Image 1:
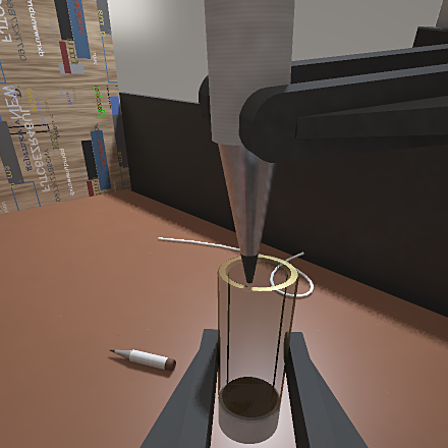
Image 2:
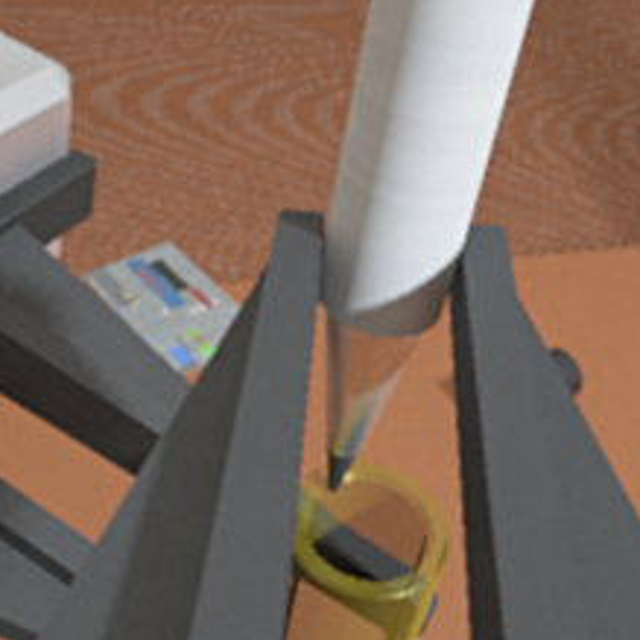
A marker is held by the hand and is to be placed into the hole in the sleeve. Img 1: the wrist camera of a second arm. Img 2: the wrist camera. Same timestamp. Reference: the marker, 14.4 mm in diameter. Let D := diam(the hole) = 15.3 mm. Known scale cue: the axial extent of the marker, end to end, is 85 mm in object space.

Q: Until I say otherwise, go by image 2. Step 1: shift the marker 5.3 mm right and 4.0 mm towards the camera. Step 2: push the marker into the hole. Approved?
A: Not yet. Swing the marker's rear end 2.9° towards the camera, pivoting on its leading end. Then make that move, and slide it straight in.
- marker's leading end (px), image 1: [249, 282]
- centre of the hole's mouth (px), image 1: [258, 271]
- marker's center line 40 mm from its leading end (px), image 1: [249, 80]
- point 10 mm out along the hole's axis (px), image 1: [260, 233]
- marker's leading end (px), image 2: [333, 488]
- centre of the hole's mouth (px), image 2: [367, 524]
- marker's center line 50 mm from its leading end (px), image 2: [415, 147]
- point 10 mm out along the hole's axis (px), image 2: [381, 471]
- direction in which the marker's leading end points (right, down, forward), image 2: [-0.16, 0.81, 0.56]
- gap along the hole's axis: 0.2 mm
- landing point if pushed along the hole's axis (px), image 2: [332, 489]
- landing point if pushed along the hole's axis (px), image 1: [249, 282]

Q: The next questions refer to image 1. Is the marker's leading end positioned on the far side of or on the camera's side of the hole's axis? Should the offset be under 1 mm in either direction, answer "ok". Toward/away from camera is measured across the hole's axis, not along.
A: camera's side

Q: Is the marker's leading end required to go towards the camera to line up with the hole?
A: no
